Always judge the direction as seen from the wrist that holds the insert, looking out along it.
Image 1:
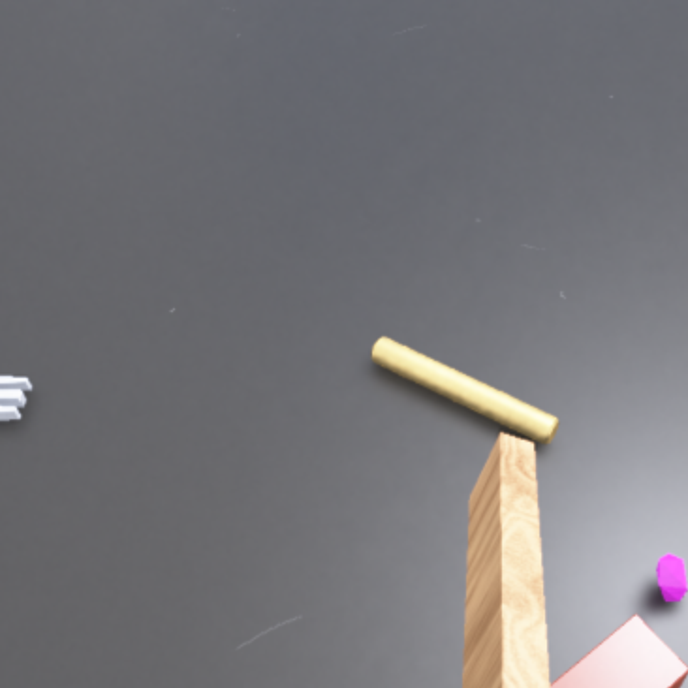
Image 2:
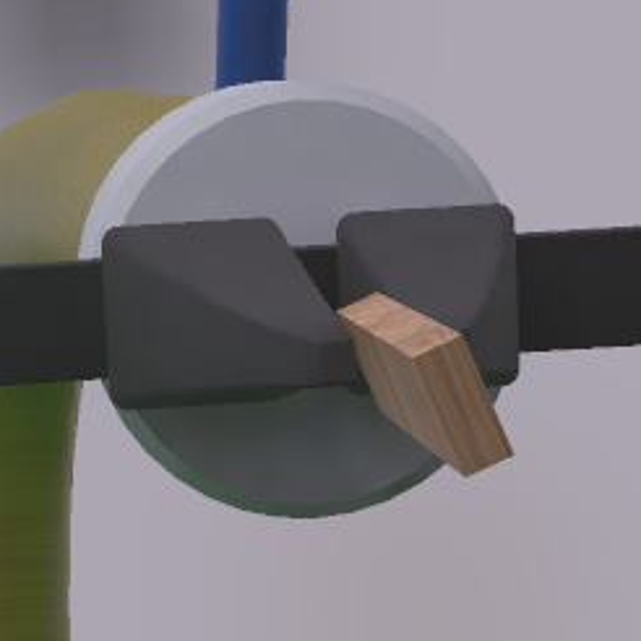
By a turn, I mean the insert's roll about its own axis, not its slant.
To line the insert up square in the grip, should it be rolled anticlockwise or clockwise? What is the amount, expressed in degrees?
Anticlockwise, 21.4 degrees
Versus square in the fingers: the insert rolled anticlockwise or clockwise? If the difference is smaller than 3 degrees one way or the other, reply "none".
Clockwise
